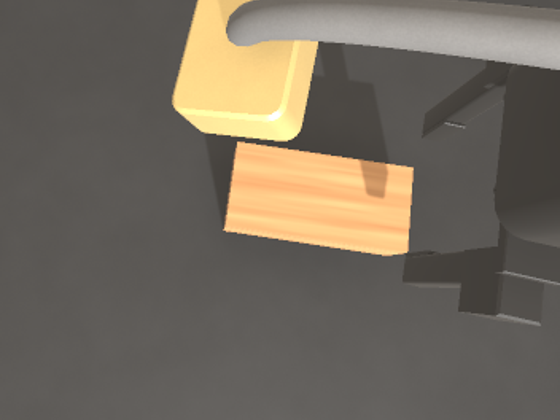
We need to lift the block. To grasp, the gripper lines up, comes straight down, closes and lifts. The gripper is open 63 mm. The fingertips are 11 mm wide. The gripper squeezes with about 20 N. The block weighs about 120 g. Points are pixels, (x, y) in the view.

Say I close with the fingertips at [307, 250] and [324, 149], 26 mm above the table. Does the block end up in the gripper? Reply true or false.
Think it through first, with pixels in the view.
Way in: clear.
The fingers overlap it by 14 mm from their tips.
Width at the pads: 50 mm
Once gripped, the pads press on it head-on.
Weight: about 120 g
Center of mass: [314, 200], 2 mm horizontally from the middle of where it's gripped
The pads can hold that.
Answer: true
